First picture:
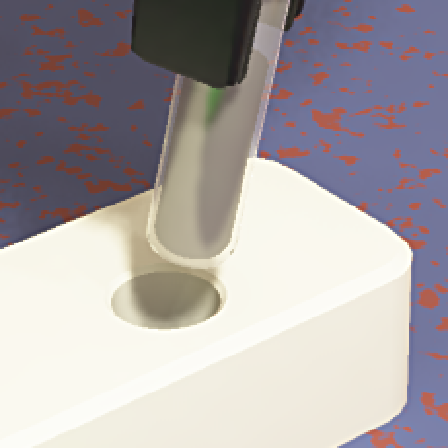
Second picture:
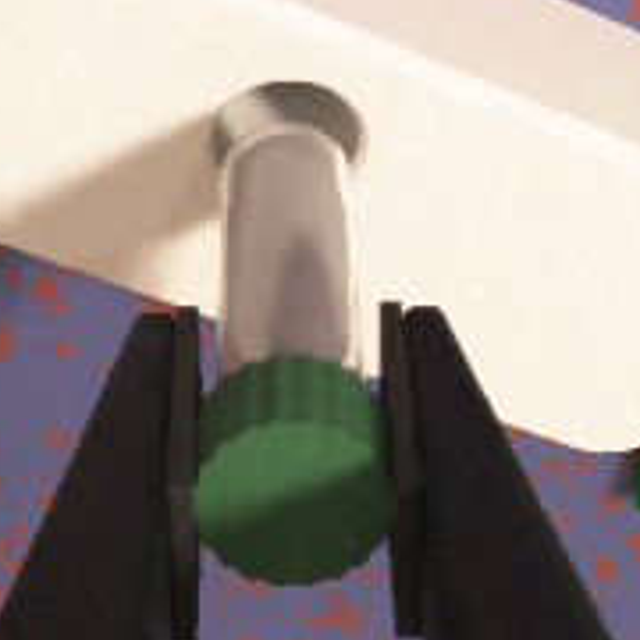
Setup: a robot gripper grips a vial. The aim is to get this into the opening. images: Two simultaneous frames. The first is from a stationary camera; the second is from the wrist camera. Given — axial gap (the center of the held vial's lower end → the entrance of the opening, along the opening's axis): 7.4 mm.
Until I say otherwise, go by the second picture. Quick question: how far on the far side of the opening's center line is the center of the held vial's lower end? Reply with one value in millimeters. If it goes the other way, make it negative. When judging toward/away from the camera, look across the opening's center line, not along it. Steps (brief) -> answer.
The second picture: leading end at (285, 173), opening at (286, 146)
The first picture: leading end at (189, 244), opening at (165, 295)
Let g be the gap along the axis, d the offset away from the second picture's camera, and s the offset to the right in the second picture
s ≈ -0.2 mm
In the second picture it looks 2.2 mm out along the axis: 0.62 g + 0.79 d = 2.2
In the first picture it looks 2.9 mm across the axis (right is positive): -0.93 d - 0.37 s = 2.9
Solving: g = 7.4 mm, d = -3.0 mm
Answer: -3.0
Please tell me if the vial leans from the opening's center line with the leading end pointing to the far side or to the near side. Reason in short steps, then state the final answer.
Leading end at (285, 173)
30 mm back along its center line: (290, 373)
If it were straight, that would be at (304, 434)
The difference has a component of 55.8 px to the near side
At about 10.01 px/mm, that's 55.8 / 10.01 = 5.6 mm
Its rear end leans asin(5.6 / 30) = 11° that way, so its leading end points to the far side
Answer: far side
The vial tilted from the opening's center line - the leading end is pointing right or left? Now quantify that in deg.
right, 1°
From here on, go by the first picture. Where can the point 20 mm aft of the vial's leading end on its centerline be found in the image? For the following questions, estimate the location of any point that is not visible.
(220, 98)
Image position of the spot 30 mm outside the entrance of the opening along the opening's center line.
(161, 68)
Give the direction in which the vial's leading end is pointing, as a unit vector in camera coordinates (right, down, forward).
[-0.18, 0.88, 0.45]
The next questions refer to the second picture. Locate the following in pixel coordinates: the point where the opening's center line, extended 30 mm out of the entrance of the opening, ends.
(304, 390)
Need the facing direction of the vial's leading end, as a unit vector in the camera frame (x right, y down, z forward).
[-0.01, -0.45, 0.90]
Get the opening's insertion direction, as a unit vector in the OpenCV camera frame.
[-0.05, -0.60, 0.80]
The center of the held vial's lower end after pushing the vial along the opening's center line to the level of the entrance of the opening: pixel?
(281, 118)
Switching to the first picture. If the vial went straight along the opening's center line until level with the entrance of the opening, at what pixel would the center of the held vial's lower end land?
(190, 299)
